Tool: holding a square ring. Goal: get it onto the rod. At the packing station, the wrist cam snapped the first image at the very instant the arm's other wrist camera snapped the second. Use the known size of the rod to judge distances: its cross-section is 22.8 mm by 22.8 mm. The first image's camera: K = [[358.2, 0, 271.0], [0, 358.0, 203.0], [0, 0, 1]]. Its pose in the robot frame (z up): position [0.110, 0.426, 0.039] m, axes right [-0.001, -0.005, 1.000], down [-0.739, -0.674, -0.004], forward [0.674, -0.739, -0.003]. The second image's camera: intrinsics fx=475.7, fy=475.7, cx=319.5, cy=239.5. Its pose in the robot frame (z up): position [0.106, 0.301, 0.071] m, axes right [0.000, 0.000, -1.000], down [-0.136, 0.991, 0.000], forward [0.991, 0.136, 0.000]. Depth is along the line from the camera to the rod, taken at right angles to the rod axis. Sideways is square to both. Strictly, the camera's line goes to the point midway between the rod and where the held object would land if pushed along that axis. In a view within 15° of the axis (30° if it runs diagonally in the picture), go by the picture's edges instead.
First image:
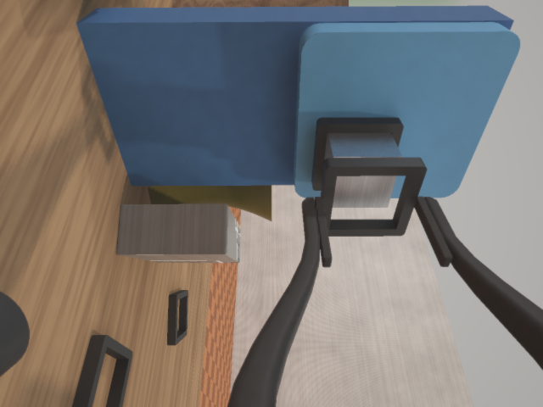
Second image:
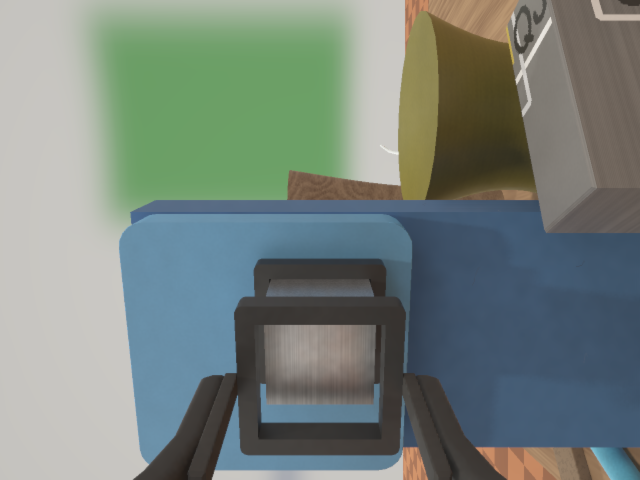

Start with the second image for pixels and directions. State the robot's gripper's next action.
It's lined up and straight, so push it straight on.
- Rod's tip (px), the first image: (362, 183)
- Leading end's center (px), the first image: (365, 194)
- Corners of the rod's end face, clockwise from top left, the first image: (333, 156), (402, 156), (387, 207), (326, 207)
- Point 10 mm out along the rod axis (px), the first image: (368, 202)
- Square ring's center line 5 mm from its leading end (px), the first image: (368, 204)
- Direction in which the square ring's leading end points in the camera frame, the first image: [0.00, -0.66, 0.75]
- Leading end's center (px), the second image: (320, 369)
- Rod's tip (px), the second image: (320, 355)
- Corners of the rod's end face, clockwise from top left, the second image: (263, 303), (376, 303), (373, 404), (266, 404)
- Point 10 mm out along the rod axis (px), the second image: (320, 381)
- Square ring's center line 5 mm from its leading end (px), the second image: (320, 383)
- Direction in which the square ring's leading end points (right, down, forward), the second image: [0.00, -0.24, 0.97]
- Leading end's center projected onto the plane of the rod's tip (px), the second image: (320, 355)
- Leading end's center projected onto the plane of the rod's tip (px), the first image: (362, 183)
